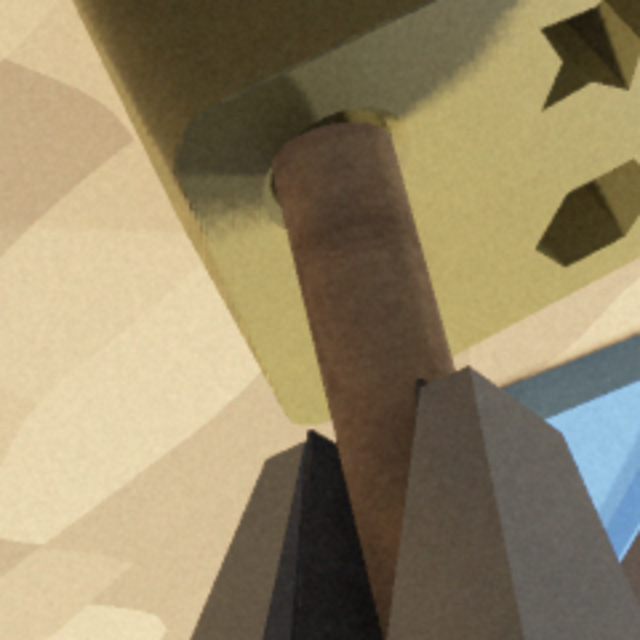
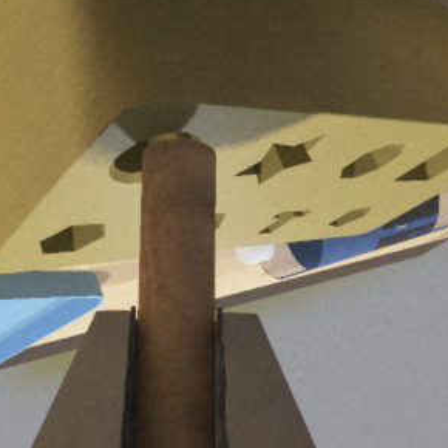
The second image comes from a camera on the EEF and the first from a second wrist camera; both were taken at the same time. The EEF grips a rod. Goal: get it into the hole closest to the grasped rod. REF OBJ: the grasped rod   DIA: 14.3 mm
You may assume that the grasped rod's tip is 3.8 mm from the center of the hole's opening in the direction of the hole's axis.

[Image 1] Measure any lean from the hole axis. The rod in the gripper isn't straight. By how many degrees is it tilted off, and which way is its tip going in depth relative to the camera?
10°, tip toward the camera

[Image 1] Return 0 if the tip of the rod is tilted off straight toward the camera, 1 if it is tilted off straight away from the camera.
0

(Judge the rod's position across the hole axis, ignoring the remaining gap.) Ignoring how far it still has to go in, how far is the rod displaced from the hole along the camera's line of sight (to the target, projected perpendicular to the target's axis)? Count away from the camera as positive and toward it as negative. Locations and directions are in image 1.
-8 mm

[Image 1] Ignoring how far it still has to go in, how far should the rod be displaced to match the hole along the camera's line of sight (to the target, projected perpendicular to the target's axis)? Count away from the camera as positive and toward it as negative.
+8 mm

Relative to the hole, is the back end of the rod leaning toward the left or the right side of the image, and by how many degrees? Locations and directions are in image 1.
Toward the left side, 17 degrees

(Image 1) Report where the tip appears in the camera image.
x=332, y=156

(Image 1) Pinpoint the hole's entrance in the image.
x=338, y=173

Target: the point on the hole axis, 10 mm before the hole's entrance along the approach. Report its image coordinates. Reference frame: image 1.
x=375, y=229

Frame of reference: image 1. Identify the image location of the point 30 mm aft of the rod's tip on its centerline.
x=395, y=401

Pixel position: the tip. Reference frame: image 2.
x=179, y=155

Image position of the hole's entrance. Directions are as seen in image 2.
x=155, y=159

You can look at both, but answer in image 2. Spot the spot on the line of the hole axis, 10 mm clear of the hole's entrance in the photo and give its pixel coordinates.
x=171, y=202

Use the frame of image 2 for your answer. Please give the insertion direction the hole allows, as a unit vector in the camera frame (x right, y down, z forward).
[-0.33, -0.92, 0.22]

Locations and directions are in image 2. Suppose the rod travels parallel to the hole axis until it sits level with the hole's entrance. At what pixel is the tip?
x=172, y=138

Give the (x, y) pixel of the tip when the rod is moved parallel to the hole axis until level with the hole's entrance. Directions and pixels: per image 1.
x=318, y=134

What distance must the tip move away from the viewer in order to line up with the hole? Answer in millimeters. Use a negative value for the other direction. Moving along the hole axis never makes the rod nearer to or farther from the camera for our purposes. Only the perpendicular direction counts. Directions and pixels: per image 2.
6

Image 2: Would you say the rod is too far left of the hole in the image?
No

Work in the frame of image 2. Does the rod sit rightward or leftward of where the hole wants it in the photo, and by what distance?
Rightward, 5 mm
